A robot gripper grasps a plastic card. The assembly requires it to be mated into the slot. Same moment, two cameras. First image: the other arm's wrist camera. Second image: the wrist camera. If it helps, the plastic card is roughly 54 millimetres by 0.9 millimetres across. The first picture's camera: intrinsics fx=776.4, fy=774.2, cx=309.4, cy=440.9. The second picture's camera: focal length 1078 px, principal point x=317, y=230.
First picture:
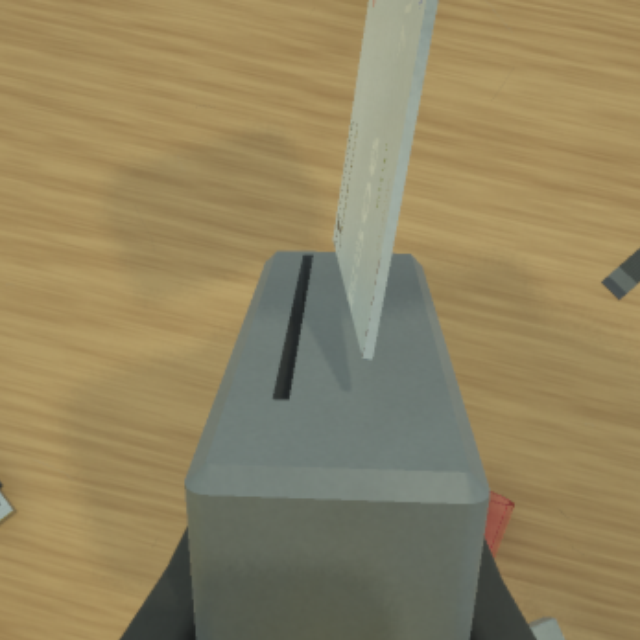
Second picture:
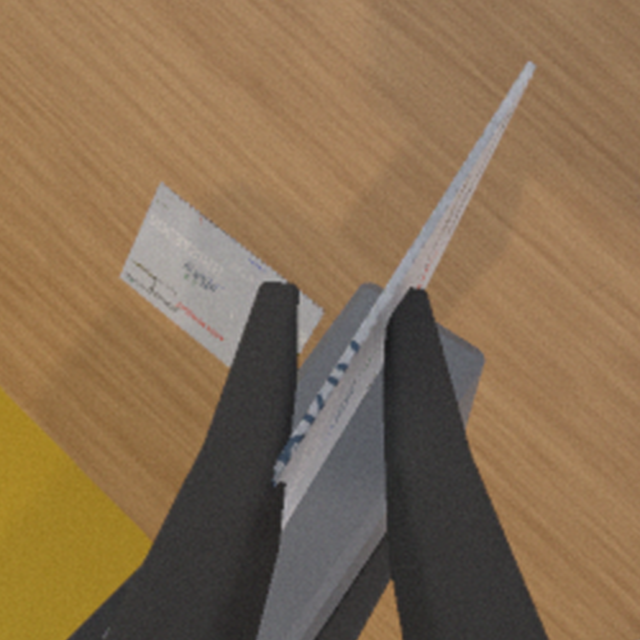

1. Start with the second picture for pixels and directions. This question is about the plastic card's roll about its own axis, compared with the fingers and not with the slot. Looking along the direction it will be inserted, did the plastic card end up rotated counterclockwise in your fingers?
No
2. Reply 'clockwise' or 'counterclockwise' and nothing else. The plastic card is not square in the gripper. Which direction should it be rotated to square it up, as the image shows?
counterclockwise
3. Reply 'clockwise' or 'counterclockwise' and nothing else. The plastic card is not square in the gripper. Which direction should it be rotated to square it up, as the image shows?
counterclockwise
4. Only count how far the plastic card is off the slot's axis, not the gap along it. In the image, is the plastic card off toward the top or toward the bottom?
Bottom
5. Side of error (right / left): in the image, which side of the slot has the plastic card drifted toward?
Right
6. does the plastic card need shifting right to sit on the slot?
no
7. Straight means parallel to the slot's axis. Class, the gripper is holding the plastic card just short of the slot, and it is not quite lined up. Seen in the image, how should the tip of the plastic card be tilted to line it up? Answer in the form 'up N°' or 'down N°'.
down 2°
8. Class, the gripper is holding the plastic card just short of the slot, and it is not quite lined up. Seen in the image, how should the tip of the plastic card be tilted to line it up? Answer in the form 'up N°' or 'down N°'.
down 2°
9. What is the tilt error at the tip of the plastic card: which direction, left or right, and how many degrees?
Left, 7°
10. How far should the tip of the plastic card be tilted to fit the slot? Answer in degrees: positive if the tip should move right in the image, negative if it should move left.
+7°
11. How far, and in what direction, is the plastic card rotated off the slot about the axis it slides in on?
4 degrees counterclockwise
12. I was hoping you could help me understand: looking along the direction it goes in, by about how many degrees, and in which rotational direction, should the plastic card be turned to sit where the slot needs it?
4° clockwise
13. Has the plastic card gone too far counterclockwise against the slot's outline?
Yes
